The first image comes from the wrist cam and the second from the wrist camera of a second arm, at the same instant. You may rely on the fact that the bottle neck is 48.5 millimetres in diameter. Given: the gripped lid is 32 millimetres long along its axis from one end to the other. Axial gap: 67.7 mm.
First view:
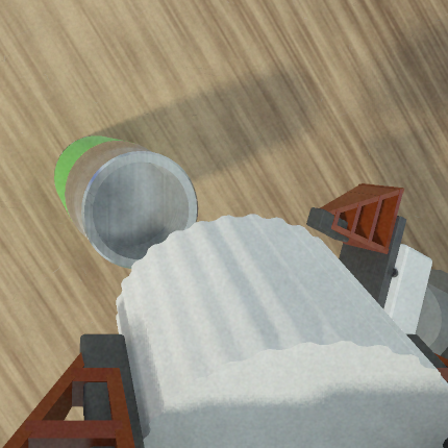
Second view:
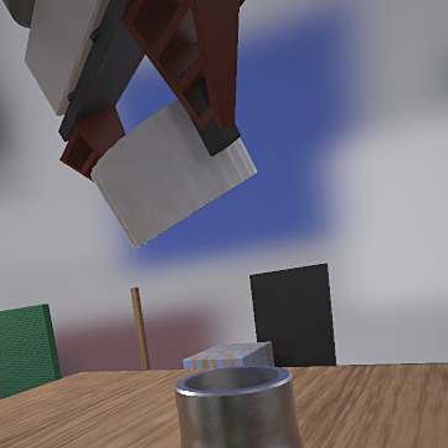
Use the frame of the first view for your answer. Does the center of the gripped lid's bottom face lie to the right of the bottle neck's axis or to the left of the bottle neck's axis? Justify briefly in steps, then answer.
Leading end at [225, 304], bottle neck at [141, 211]
Gap along the axis ≈ 67.7 mm
Pushed straight on, it lands at [143, 231]
Its miss has a component of 2.6 px to the right
Scale that way ≈ 2.43 px/mm
Offset = 2.6 / 2.43 = 1.1 mm
Final answer: right
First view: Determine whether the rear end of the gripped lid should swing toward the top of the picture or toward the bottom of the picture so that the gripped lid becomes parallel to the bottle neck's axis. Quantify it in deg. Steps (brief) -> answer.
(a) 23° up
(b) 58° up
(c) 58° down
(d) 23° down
Leading end at [225, 304]
30 mm back along its center line: [287, 435]
If it were straight, that would be at [309, 380]
The difference has a component of 64.4 px toward the bottom of the picture
At about 5.51 px/mm, that's 64.4 / 5.51 = 11.7 mm
Its rear end leans asin(11.7 / 30) = 23° that way, so its leading end points toward the top of the picture
Final answer: a
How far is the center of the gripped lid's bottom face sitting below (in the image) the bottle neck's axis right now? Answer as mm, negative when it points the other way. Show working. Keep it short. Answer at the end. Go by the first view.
Leading end at [225, 304], bottle neck at [141, 211]
Gap along the axis ≈ 67.7 mm
Pushed straight on, it lands at [143, 231]
Its miss has a component of 20.6 px toward the bottom of the picture
Scale that way ≈ 2.45 px/mm
Offset = 20.6 / 2.45 = 8.4 mm
Final answer: +8.4
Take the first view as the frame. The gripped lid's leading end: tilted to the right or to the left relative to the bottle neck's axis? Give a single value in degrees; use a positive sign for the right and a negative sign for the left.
+4
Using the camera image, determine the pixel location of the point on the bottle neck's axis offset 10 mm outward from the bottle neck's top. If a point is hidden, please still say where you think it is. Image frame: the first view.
[148, 216]
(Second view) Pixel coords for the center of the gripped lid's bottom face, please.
[193, 212]
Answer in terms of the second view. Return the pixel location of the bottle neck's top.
[231, 378]
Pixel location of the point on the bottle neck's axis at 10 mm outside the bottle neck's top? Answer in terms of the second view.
[228, 354]
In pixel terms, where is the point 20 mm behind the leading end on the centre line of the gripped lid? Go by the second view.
[167, 165]
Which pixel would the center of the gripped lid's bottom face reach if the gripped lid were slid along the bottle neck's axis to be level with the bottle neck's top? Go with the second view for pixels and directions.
[215, 382]
